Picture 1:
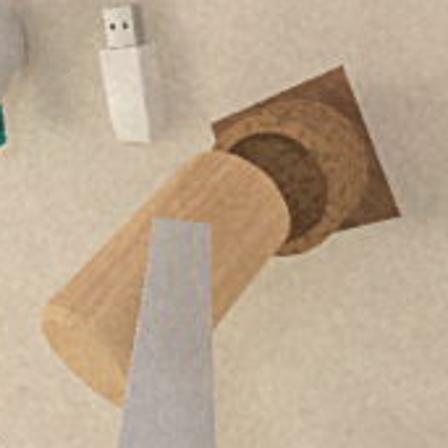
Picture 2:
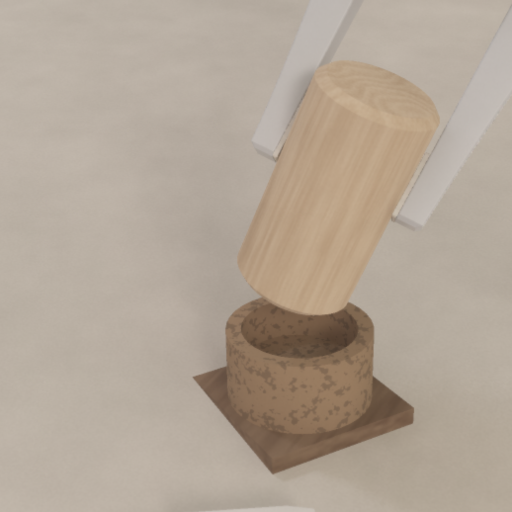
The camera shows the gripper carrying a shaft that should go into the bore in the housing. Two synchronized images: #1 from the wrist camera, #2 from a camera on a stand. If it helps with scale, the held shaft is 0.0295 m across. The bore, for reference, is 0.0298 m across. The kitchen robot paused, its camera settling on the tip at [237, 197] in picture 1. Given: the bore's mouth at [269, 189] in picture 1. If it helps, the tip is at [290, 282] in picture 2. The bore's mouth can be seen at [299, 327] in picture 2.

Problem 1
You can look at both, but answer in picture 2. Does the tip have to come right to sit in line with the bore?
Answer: Yes
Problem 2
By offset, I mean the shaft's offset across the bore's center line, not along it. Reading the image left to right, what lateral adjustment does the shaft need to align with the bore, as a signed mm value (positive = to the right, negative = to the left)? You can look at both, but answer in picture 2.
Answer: +2.1 mm
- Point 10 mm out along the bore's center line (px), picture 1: [252, 201]
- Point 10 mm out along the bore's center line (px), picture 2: [299, 293]
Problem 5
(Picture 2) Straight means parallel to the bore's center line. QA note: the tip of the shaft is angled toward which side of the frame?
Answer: Left
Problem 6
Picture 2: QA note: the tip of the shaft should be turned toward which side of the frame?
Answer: Right
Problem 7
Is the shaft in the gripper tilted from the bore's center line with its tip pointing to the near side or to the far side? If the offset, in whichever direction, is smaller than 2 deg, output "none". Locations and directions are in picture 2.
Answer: Far side
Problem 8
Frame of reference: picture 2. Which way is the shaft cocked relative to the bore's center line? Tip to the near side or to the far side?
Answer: Far side
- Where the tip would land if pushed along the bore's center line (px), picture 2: [290, 331]
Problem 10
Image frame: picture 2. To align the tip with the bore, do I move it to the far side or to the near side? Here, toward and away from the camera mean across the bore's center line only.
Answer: Far side
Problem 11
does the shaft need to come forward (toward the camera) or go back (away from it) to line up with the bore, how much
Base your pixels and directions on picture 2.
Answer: back, 2.2 mm
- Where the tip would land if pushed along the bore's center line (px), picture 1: [262, 179]
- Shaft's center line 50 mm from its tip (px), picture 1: [104, 348]
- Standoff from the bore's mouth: 14.3 mm
